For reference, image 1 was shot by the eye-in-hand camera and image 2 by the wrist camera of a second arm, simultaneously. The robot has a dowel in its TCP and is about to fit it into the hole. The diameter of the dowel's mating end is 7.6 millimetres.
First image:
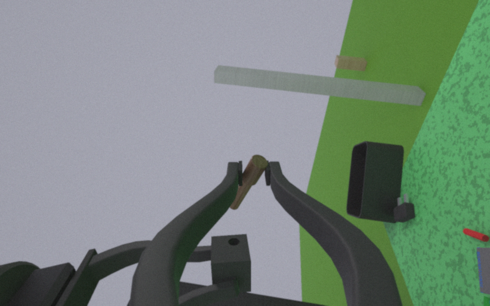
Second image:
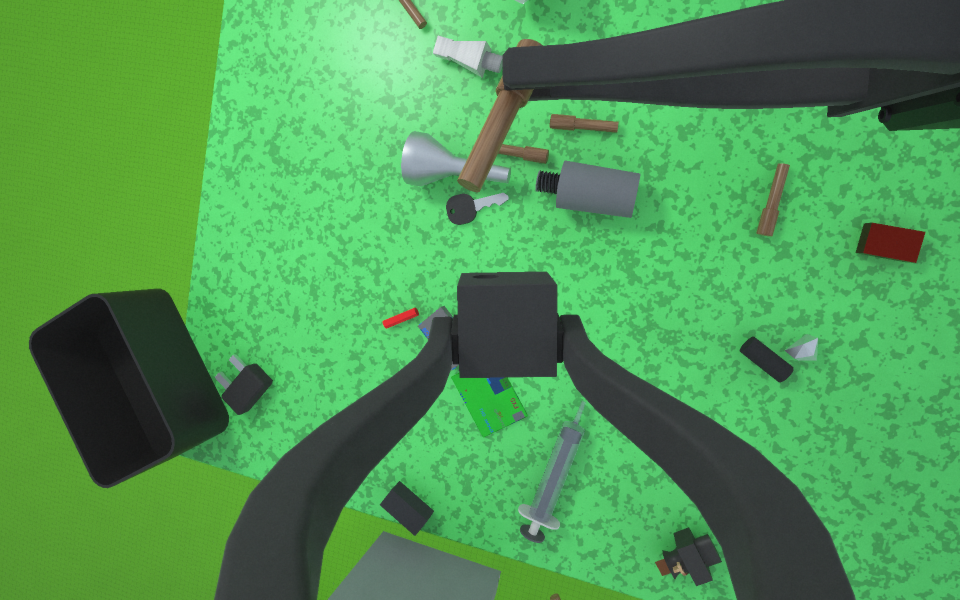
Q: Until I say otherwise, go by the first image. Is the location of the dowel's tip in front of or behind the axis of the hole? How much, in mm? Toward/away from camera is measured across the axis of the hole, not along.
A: Behind, 4.6 mm
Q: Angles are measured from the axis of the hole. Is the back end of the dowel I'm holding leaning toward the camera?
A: Yes.
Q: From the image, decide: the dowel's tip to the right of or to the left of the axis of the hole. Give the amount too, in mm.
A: Right, 0.5 mm
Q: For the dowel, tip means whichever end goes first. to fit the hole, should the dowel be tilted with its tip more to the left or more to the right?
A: right
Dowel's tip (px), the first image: [233, 204]
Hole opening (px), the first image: [233, 241]
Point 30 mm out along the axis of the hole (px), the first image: [232, 205]
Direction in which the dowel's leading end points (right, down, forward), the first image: [-0.34, 0.65, 0.68]
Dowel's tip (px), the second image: [468, 185]
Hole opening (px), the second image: [485, 276]
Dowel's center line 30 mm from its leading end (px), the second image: [509, 100]
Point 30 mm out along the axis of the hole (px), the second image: [483, 176]
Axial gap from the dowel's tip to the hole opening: 27.4 mm
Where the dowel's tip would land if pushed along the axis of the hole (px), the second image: [470, 276]
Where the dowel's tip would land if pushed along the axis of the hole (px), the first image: [234, 237]
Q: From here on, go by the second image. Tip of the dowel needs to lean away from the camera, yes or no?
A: Yes
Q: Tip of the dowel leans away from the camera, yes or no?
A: No
